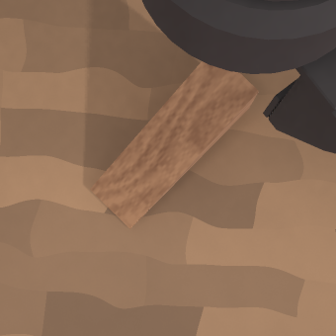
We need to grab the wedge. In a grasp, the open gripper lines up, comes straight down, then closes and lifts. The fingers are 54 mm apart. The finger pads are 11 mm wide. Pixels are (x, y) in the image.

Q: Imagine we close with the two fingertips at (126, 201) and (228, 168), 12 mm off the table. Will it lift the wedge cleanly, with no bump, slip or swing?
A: No
